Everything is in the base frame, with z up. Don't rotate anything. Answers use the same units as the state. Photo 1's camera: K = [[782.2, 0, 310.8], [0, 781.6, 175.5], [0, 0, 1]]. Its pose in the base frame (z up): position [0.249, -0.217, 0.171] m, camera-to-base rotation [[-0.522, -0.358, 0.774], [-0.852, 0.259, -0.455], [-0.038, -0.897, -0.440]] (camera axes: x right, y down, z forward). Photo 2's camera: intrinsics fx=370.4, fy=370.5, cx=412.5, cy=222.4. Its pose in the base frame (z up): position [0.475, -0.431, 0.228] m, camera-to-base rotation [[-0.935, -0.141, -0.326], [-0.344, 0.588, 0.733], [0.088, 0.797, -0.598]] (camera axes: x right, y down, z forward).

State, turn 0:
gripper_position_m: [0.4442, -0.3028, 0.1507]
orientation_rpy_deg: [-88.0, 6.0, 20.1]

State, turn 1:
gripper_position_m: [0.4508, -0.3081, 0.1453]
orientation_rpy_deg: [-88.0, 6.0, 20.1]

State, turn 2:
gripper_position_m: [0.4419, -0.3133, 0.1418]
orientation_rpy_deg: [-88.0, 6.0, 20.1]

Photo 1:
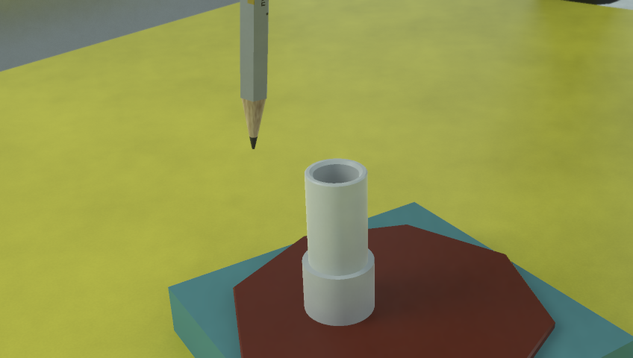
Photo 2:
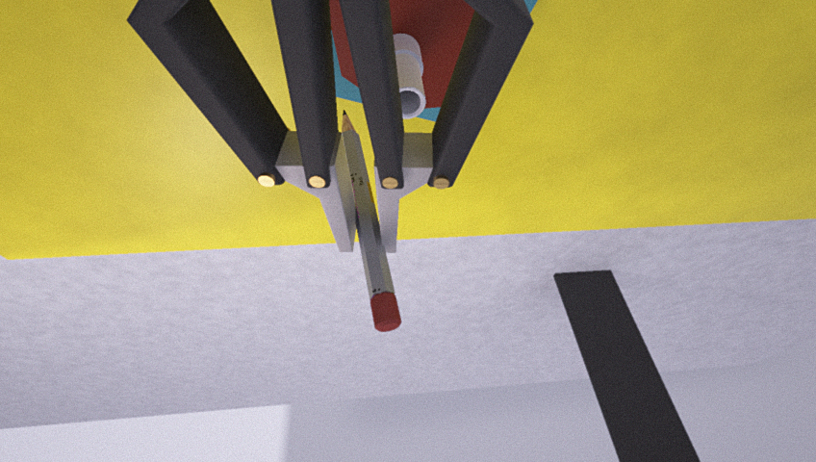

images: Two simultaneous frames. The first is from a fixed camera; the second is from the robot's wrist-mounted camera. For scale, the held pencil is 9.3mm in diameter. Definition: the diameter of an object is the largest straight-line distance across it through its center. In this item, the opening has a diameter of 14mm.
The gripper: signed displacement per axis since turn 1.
[-0.0089, -0.0052, -0.0035]
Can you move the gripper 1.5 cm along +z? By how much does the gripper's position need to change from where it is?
[0.0000, 0.0000, 0.0150]
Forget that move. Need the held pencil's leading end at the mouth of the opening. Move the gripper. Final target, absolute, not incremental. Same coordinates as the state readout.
[0.4129, -0.3258, 0.1416]
